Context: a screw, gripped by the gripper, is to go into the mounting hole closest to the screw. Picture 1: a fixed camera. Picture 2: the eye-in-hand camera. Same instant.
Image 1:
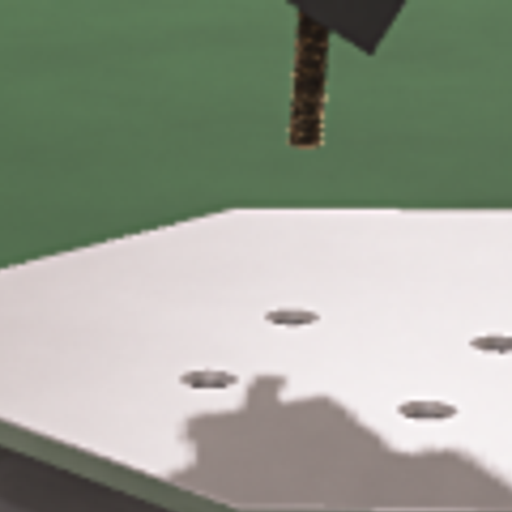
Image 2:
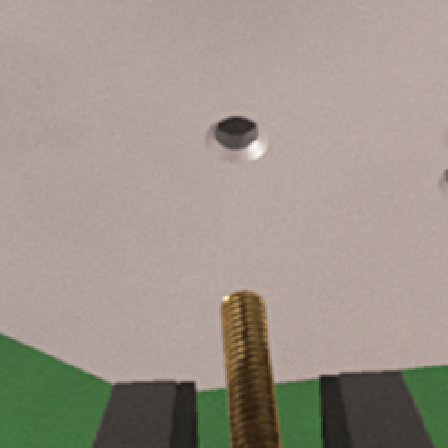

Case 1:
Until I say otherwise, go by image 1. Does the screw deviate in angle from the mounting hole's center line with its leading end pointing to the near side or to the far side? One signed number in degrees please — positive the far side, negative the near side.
3

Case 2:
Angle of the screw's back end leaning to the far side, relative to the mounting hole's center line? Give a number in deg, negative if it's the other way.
-3

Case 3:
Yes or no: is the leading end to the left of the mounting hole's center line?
No

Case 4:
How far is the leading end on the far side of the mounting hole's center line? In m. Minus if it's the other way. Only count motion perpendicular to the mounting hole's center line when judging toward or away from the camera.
0.000
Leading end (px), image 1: [304, 144]
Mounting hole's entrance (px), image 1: [291, 317]
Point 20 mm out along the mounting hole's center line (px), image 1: [297, 203]
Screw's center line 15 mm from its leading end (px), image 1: [311, 54]
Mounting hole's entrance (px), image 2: [236, 139]
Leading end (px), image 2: [242, 304]
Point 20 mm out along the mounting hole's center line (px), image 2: [239, 246]
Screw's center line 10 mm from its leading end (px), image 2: [249, 372]
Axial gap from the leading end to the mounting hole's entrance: 0.030 m
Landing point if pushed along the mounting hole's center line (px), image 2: [237, 136]
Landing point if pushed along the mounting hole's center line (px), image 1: [296, 317]

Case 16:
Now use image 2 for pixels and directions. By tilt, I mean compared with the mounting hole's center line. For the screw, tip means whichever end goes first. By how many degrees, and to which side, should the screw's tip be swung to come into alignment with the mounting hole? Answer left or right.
3 degrees, right

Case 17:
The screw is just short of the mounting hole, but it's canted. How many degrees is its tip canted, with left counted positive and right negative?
+3°
